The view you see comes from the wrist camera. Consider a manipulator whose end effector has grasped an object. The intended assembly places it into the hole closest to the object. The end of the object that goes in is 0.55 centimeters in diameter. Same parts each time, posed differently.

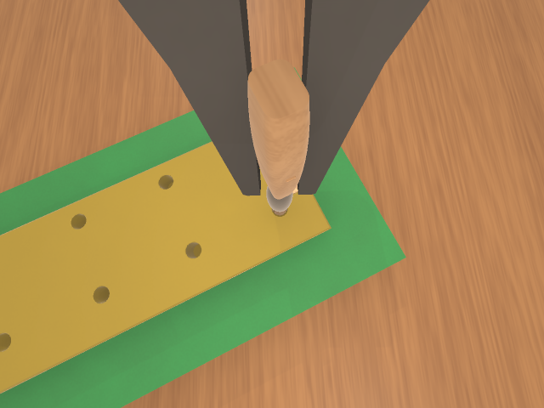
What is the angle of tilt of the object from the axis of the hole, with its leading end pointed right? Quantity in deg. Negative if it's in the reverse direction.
0
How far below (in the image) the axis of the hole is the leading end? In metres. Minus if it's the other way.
0.000
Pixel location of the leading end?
(279, 208)

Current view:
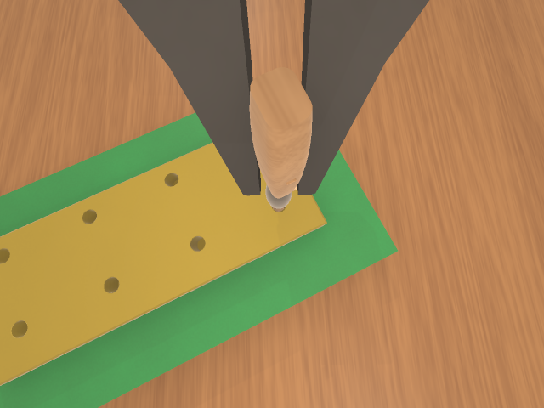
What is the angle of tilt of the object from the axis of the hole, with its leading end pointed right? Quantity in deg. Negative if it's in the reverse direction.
-1
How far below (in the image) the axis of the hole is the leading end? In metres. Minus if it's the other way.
+0.001
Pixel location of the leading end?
(278, 204)

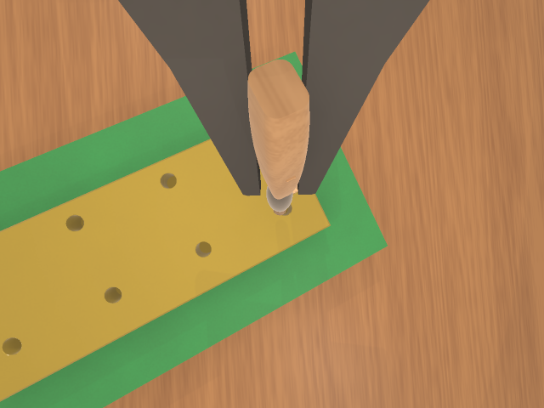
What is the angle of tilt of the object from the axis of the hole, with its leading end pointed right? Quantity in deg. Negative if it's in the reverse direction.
+9
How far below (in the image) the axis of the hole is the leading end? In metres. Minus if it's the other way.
0.000
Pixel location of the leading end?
(279, 208)

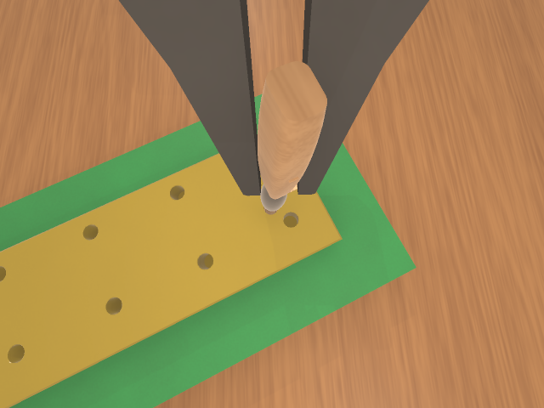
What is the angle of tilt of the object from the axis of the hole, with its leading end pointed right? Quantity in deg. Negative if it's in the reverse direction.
-4
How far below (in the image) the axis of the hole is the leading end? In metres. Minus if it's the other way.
-0.004
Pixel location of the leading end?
(270, 208)

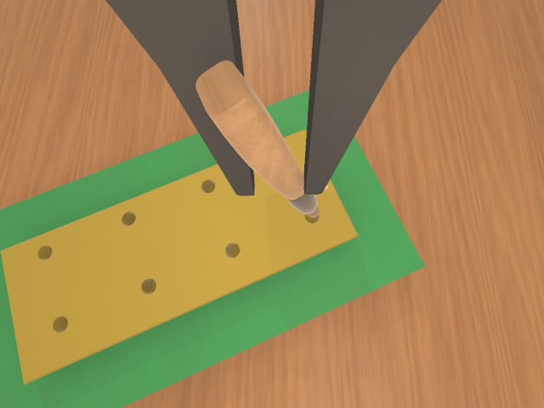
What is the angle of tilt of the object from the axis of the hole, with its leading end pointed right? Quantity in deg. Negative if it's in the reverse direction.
+16
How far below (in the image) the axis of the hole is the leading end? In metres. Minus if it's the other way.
0.000
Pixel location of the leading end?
(312, 211)

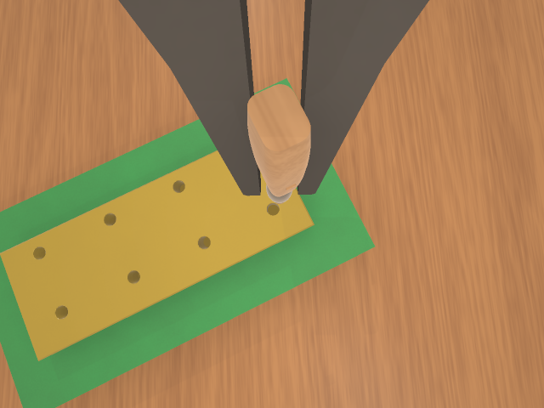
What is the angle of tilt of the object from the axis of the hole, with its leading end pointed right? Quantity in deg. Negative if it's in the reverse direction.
0
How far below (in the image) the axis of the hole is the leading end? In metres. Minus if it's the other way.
-0.003
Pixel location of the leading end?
(279, 197)

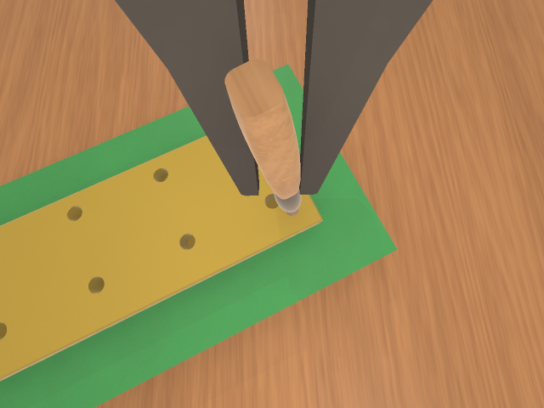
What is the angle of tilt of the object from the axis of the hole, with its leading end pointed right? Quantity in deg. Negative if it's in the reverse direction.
+6
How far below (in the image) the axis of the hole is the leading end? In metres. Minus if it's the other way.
+0.004
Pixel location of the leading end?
(292, 209)

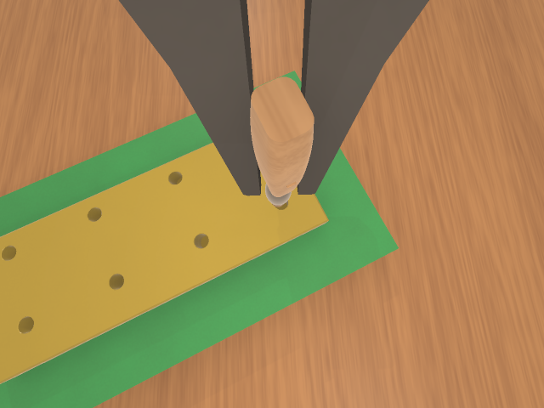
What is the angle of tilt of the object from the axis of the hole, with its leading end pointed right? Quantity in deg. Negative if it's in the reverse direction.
-1
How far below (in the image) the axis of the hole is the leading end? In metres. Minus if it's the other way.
+0.001
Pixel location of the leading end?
(277, 200)
